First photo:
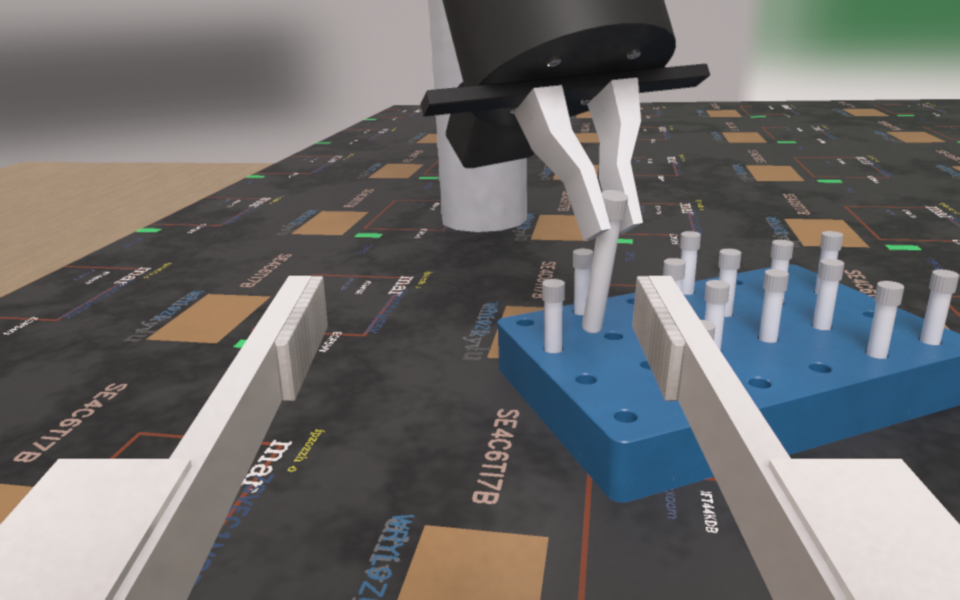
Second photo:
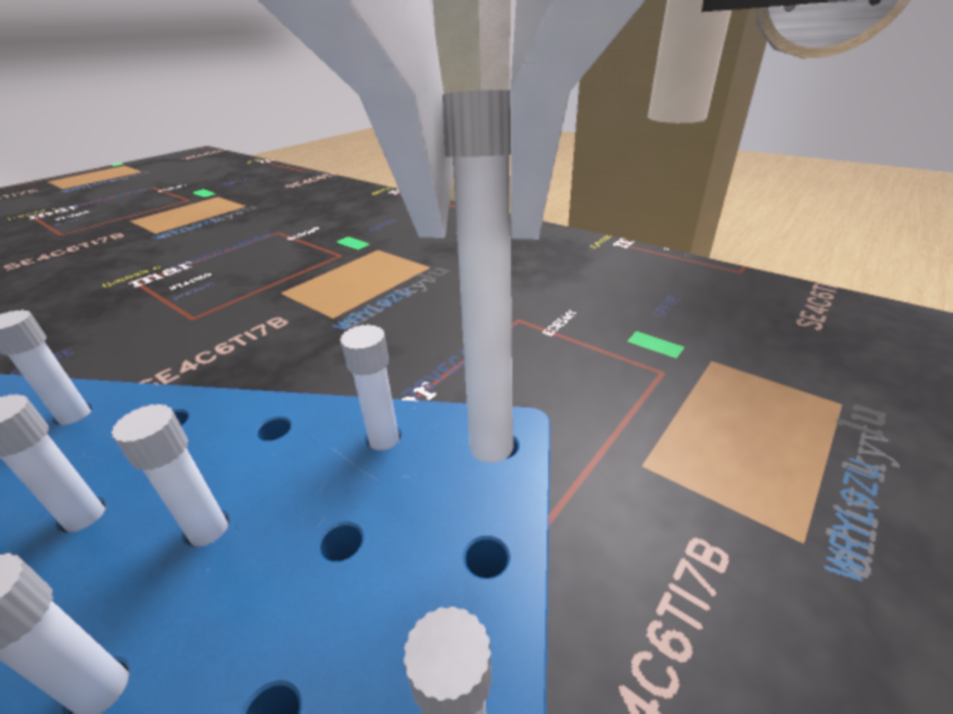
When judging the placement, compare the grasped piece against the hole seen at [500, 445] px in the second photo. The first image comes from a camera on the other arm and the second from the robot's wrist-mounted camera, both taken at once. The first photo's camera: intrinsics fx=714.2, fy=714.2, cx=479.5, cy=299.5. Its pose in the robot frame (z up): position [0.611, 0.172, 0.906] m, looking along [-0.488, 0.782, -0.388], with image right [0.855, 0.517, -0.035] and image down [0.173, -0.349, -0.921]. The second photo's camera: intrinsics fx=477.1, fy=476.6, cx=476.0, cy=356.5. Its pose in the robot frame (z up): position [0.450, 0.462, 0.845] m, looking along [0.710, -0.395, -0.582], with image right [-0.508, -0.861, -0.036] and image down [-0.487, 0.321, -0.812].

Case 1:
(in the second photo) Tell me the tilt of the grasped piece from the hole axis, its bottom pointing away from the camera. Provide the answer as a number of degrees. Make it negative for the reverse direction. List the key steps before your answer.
If it were straight, the grasped piece would be seen about 43° from end-on
It's seen about 54° from end-on
Its rear end leans 54 - 43 = 11° away from the camera, so its bottom points towards the camera
=> -11

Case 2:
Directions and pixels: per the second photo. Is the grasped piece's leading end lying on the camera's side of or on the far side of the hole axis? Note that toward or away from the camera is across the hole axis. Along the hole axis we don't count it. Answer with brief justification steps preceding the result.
The second photo: bottom at (491, 450), hole at (500, 445)
The first photo: bottom at (591, 328), hole at (625, 415)
Let g be the gap along the axis, d the offset away from the second photo's camera, and s the offset to the right in the second photo
s ≈ -2.1 mm
In the second photo it looks -1.0 mm out along the axis: 0.69 g + 0.72 d + 0.01 s = -1.0
In the first photo it looks 35.5 mm out along the axis: 0.85 g - 0.41 d - 0.33 s = 35.5
Solving: g = 27.6 mm, d = -27.8 mm
=> camera's side
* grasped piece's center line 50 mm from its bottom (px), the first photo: (610, 221)
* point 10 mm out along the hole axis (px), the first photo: (626, 394)
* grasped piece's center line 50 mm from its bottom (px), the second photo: (481, 175)
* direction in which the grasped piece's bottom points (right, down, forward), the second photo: [0.04, 0.91, 0.42]
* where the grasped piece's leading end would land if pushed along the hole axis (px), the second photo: (493, 535)
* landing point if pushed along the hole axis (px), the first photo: (590, 384)

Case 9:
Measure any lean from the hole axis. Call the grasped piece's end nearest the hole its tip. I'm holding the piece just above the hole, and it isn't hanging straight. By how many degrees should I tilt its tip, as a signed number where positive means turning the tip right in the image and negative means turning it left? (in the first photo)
7°
